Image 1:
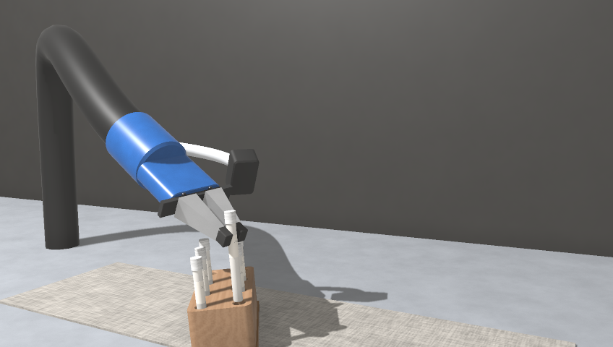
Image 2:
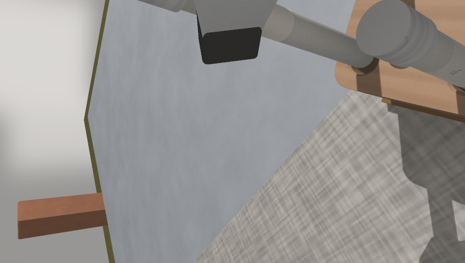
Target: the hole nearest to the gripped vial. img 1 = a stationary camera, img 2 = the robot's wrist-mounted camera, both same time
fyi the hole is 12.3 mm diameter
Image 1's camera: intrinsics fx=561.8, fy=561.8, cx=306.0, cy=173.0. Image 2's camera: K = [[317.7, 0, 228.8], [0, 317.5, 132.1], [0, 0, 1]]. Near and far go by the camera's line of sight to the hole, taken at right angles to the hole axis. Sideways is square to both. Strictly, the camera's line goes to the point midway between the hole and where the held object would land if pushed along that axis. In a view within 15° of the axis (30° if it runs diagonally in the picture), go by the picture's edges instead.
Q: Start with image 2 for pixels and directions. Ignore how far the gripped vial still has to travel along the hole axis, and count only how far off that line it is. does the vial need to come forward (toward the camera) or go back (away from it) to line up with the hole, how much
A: back, 0.7 mm
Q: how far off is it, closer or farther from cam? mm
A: closer, 0.7 mm
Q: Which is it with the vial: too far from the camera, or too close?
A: Too close to the camera, 0.7 mm.
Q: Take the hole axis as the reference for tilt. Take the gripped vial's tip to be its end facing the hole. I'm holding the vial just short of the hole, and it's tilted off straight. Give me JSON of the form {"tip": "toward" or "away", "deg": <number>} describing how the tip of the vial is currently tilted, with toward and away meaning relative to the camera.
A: {"tip": "away", "deg": 2}
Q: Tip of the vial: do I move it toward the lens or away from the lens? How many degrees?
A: Toward the lens, 2°
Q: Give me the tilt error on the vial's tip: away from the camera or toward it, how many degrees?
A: Away from the camera, 2°
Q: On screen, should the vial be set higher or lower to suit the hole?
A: lower
